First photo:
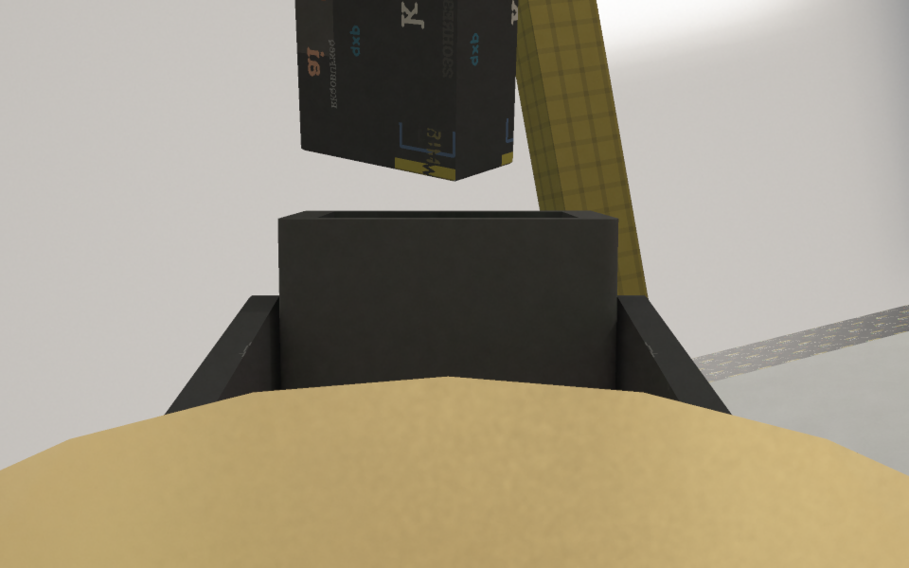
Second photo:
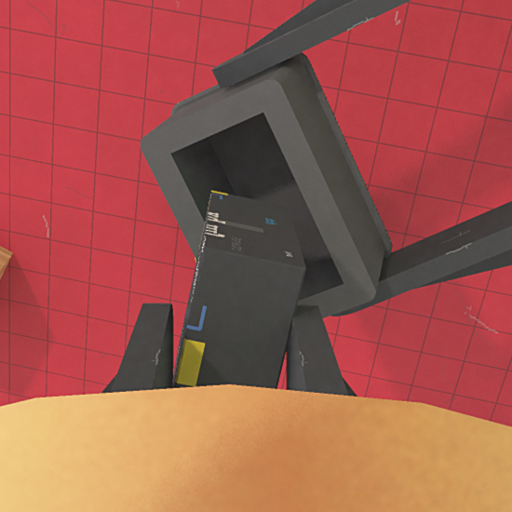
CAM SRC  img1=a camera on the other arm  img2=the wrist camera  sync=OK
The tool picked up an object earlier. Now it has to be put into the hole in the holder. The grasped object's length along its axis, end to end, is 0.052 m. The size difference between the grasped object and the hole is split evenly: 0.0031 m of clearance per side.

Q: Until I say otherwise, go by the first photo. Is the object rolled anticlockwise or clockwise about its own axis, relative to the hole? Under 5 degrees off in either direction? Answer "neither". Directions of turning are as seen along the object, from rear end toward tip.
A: Clockwise
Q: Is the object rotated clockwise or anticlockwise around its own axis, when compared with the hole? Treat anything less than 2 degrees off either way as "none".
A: Clockwise
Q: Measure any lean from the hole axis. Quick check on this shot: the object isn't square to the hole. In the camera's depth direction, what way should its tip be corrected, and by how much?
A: Toward the camera, 14°
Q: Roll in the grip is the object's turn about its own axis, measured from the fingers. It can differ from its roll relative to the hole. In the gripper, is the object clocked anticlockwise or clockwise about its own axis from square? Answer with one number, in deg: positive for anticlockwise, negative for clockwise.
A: -11
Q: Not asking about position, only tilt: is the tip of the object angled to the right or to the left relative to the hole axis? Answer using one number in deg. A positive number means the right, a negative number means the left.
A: 0
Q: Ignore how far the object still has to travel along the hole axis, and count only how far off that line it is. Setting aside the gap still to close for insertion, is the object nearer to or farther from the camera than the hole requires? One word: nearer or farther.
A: farther
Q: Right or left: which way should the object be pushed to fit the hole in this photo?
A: It should be pushed to the right.
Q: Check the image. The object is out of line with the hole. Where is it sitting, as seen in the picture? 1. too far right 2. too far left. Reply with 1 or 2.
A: 2
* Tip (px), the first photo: (404, 156)
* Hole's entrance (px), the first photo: (448, 214)
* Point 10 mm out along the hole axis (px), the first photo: (448, 154)
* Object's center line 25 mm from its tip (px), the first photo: (403, 8)
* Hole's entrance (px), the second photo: (257, 218)
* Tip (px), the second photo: (232, 277)
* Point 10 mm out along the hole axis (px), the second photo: (248, 233)
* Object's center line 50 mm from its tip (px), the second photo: (231, 358)
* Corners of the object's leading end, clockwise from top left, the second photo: (211, 190), (288, 206), (252, 361), (178, 346)
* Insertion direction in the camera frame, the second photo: [0.21, -0.32, 0.92]
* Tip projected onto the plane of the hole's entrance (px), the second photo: (242, 261)
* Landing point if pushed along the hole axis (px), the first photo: (404, 212)
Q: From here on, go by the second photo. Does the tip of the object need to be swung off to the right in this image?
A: Yes.
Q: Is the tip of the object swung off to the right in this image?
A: No.
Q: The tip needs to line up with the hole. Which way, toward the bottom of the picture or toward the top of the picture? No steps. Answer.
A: Up
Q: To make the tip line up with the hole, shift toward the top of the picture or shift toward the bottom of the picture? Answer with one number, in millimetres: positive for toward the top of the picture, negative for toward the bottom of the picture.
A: 10.1
